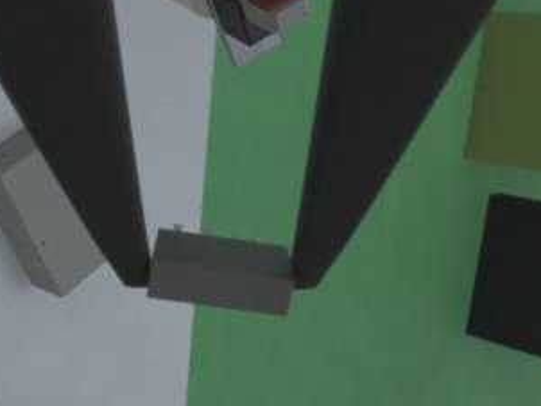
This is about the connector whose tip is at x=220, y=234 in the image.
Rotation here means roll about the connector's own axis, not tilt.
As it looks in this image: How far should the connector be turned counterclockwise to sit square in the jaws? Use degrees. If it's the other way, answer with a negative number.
8
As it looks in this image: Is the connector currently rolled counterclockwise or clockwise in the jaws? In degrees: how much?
Clockwise, 8°
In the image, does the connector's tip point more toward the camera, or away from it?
Away
